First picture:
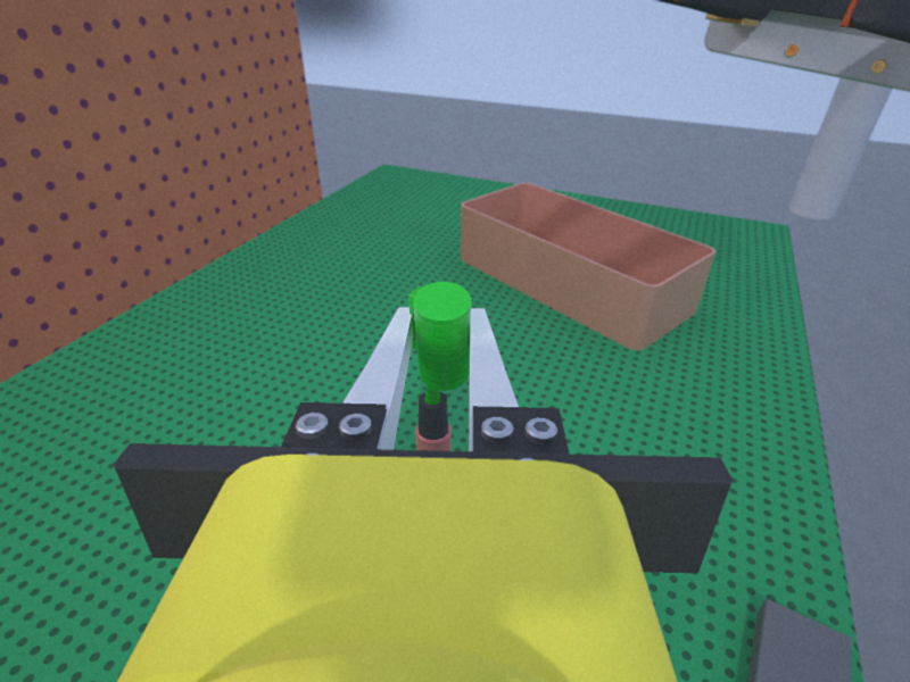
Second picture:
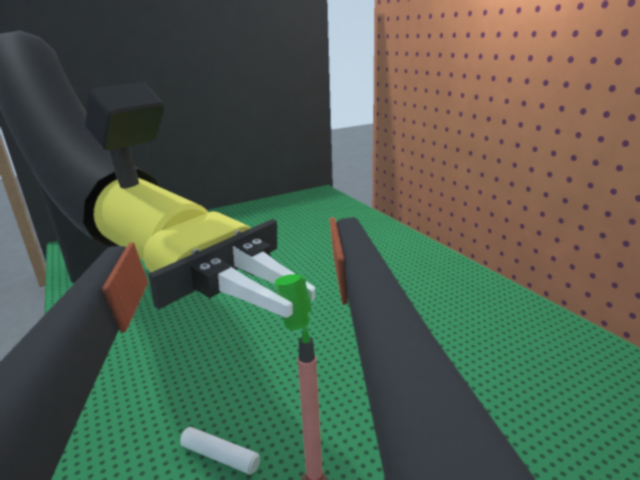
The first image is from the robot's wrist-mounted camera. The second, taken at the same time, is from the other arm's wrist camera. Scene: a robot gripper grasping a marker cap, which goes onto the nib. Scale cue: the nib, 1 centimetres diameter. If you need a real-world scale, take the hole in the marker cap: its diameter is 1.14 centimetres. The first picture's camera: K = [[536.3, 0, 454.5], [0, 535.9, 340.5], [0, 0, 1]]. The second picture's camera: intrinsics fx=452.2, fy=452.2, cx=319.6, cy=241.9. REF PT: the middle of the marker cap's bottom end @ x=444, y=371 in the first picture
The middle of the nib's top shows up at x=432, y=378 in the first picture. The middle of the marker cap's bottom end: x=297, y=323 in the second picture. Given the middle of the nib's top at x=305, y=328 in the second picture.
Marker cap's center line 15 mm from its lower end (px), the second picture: x=292, y=300
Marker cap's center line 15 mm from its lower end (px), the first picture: x=443, y=336
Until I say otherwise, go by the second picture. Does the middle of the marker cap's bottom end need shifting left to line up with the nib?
No
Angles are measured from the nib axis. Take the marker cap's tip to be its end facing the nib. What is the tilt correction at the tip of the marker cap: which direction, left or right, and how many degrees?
Left, 8°
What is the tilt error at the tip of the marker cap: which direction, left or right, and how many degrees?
Right, 8°
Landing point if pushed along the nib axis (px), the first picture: x=444, y=383
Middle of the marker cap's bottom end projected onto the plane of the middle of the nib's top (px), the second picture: x=297, y=330
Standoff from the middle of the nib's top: 4.7 mm
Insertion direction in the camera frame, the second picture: [0.04, 0.90, 0.43]
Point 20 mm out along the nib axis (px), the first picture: x=430, y=324
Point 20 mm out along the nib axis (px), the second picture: x=303, y=299
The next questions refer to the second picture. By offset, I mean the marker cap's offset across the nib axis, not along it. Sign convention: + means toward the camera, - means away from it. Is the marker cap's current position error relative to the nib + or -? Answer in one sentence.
The error is +.
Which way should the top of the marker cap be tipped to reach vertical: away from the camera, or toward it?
toward
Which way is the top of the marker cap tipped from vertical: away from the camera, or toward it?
away
